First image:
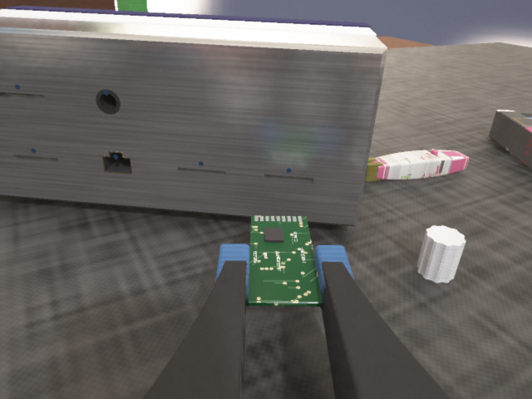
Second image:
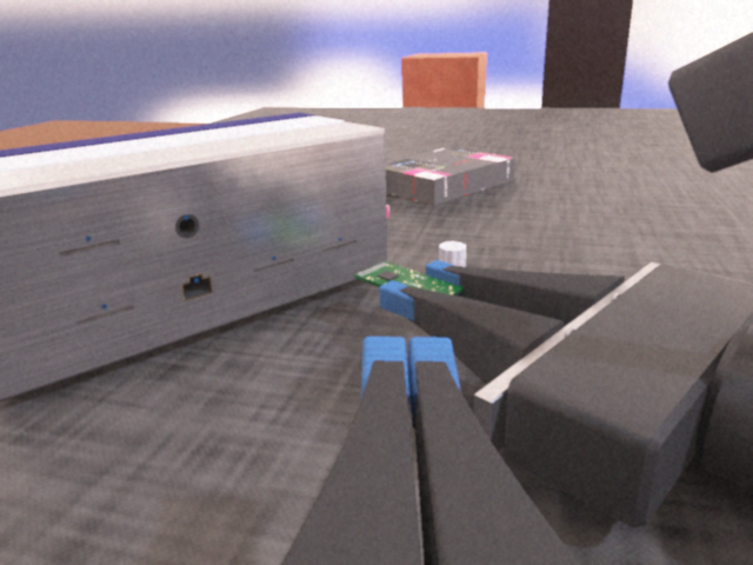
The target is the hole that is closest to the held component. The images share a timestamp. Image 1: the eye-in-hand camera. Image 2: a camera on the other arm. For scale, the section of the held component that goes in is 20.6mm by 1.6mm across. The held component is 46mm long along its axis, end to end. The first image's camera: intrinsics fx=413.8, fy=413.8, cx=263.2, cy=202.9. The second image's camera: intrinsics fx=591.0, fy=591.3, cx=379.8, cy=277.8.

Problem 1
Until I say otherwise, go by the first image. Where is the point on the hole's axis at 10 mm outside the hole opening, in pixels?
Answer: (287, 189)

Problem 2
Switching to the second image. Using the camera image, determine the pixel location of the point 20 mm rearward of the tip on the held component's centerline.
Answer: (401, 280)

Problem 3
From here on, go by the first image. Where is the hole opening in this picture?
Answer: (288, 178)

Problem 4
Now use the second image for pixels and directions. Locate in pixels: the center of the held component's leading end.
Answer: (370, 269)

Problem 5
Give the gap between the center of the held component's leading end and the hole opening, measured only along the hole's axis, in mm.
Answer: 26

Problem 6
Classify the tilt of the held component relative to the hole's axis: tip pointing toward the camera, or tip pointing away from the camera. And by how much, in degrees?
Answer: 6 degrees toward

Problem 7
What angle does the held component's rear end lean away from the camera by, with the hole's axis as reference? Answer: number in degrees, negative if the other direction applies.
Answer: 6

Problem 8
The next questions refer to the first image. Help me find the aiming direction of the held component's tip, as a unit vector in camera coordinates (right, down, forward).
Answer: [-0.01, -0.49, 0.87]

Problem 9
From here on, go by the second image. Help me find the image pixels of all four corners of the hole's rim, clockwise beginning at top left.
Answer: (322, 249), (356, 239), (357, 243), (322, 254)

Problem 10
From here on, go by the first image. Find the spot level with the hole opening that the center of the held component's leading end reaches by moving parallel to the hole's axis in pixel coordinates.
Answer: (283, 186)

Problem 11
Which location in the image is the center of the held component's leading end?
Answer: (278, 217)

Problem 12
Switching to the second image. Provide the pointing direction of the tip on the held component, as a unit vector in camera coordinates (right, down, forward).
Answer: [-0.72, -0.26, 0.64]

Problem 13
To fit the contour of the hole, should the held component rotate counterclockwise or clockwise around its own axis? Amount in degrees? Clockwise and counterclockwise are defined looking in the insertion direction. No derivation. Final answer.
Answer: 1 degree clockwise

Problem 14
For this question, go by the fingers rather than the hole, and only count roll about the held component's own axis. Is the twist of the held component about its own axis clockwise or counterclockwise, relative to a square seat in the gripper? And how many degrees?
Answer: 0 degrees

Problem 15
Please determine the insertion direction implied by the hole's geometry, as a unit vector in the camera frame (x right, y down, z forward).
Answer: [-0.64, -0.28, 0.72]

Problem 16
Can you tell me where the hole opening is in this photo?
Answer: (340, 246)

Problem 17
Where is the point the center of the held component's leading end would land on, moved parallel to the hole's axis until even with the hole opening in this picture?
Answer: (337, 255)

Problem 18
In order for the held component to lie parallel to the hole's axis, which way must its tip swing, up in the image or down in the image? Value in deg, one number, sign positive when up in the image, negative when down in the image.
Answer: 3

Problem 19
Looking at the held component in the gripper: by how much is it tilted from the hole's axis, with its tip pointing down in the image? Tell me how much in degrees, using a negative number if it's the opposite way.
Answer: 3

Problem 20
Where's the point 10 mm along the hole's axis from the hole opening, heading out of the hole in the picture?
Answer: (352, 251)

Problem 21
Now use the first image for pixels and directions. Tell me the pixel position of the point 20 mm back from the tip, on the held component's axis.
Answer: (281, 248)

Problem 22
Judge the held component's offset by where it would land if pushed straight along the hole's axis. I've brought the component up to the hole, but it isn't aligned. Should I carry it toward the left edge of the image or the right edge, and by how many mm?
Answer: The right edge, 2 mm

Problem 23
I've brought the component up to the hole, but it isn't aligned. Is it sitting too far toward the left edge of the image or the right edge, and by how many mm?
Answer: The left edge, 2 mm
